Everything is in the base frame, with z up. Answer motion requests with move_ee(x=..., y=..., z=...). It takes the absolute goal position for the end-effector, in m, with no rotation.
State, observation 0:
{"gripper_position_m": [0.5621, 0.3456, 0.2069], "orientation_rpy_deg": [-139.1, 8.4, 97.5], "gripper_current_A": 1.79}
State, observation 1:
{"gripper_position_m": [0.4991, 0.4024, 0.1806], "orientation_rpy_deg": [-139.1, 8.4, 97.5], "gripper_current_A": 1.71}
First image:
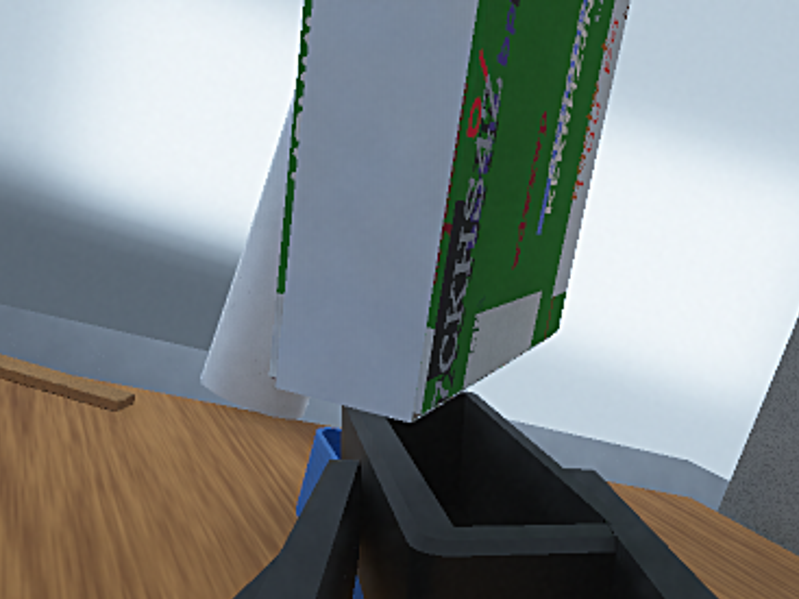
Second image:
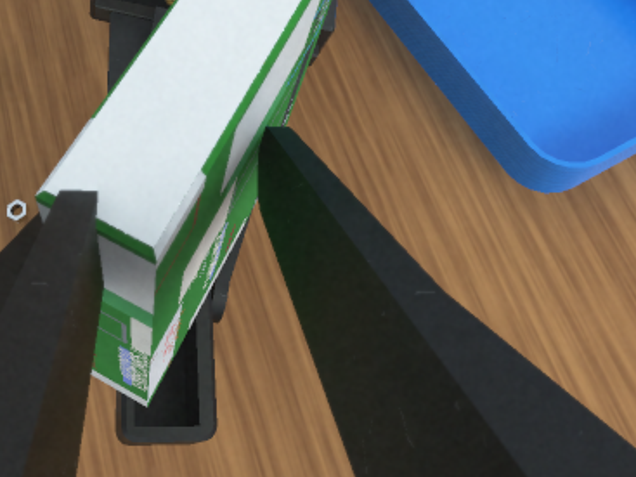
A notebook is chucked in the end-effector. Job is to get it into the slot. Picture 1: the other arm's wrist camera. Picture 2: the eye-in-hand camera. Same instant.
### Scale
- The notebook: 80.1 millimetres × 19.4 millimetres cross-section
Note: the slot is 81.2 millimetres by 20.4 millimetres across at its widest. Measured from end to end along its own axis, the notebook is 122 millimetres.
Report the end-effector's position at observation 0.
[0.5621, 0.3456, 0.2069]
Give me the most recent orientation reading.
[-139.1, 8.4, 97.5]
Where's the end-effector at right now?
[0.4991, 0.4024, 0.1806]
